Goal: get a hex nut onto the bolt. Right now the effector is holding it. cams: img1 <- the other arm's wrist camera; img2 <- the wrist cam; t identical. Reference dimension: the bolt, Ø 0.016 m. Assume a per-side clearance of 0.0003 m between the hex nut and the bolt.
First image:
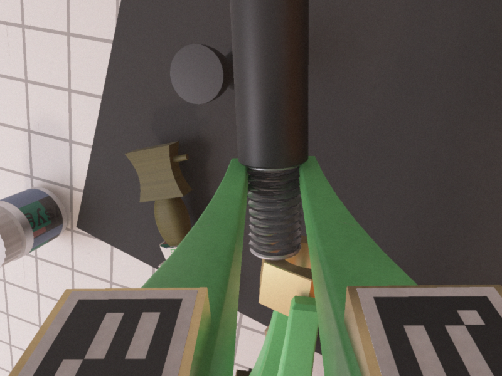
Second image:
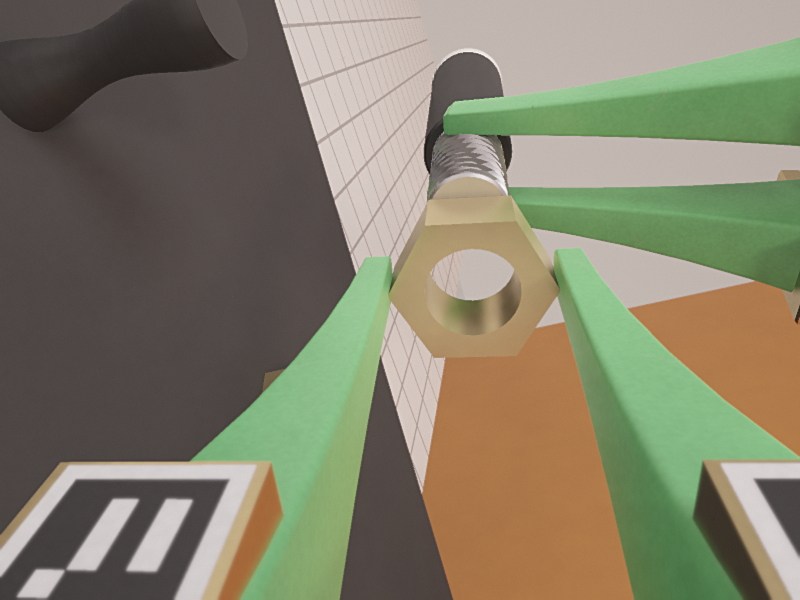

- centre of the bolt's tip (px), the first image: (275, 248)
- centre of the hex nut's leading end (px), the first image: (306, 254)
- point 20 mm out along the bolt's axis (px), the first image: (276, 305)
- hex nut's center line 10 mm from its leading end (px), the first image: (302, 283)
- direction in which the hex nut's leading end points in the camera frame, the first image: [0.10, -0.95, -0.30]
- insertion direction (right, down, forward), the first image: [-0.04, -0.95, -0.30]
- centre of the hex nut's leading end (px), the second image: (471, 261)
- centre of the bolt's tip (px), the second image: (468, 213)
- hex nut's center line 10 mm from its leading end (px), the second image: (472, 284)
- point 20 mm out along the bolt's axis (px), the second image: (468, 271)
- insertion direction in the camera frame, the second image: [0.08, -0.58, 0.81]
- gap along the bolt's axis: 2.0 mm
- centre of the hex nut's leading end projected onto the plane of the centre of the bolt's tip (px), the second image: (471, 256)
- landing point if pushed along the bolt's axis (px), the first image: (306, 248)

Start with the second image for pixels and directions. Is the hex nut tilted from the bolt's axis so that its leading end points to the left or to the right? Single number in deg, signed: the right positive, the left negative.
0

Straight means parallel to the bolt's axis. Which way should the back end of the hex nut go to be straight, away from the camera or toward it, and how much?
Away from the camera, 8 degrees.

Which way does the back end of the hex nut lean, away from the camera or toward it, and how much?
Toward the camera, 8 degrees.

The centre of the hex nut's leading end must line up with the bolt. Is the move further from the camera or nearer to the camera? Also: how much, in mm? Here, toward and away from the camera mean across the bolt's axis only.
nearer, 9.4 mm

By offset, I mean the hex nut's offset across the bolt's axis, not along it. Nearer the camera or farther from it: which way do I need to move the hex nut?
Nearer the camera.

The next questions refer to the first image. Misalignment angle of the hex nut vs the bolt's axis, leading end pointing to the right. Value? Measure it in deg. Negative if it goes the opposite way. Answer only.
8
